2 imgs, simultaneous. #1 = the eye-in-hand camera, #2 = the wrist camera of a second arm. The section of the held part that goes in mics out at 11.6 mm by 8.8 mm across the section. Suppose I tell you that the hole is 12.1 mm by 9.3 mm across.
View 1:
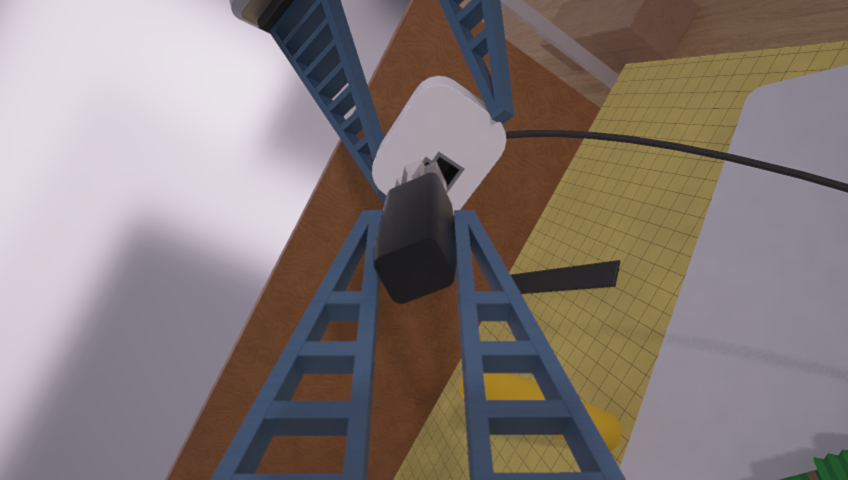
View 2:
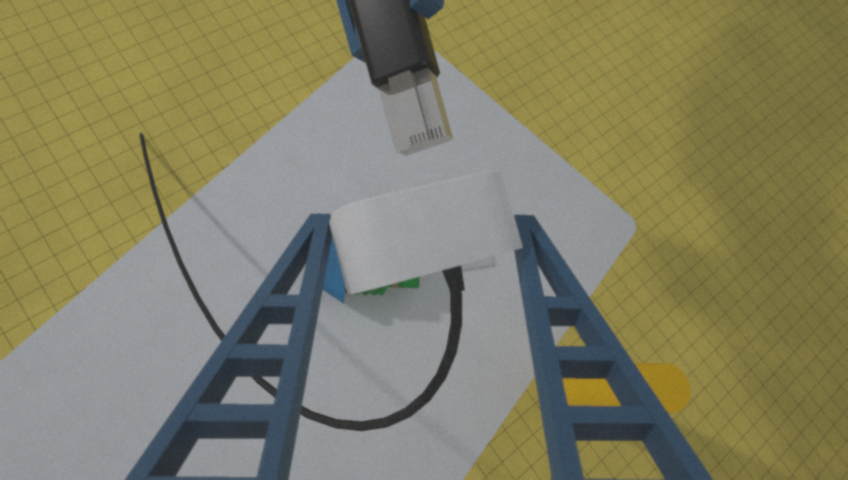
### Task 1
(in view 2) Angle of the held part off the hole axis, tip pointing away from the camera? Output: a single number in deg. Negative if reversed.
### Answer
0

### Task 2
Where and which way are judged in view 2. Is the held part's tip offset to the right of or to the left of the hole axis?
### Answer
right

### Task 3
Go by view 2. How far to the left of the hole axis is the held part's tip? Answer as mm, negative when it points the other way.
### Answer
-1.4

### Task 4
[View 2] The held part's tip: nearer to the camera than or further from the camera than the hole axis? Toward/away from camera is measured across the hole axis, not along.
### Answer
nearer

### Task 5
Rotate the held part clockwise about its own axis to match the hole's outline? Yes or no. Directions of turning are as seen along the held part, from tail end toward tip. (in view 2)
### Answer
no
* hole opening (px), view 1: (437, 179)
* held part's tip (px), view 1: (421, 180)
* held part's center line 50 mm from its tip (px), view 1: (414, 271)
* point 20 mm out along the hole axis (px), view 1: (438, 205)
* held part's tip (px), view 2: (425, 146)
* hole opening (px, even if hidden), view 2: (432, 196)
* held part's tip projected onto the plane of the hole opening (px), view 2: (437, 191)
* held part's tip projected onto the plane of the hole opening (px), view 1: (422, 168)
